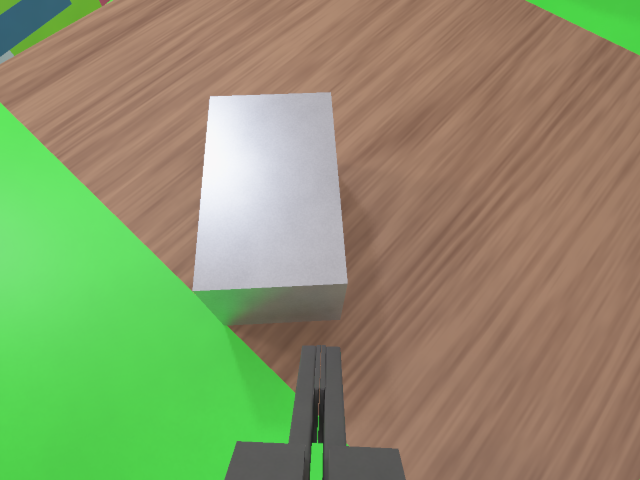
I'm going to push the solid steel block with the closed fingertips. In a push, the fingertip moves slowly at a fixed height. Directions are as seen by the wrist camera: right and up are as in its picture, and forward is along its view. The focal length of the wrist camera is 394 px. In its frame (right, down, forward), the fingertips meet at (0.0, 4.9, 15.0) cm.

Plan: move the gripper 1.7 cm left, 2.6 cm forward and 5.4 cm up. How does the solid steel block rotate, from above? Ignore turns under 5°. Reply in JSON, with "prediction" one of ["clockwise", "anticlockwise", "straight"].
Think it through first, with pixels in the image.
The push goes from (320, 368) to (283, 228).
In the image, it goes mostly up.
The center of mass is at (276, 210). Projected to the push's height, it's at (273, 193).
The push's line passes through the center of mass.
Pushing up, through the center of mass, slides it with almost no turn.
Answer: {"prediction": "straight"}

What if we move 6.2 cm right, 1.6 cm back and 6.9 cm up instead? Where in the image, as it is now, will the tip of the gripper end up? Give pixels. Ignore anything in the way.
(502, 179)

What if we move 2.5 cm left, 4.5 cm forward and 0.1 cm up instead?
(269, 336)
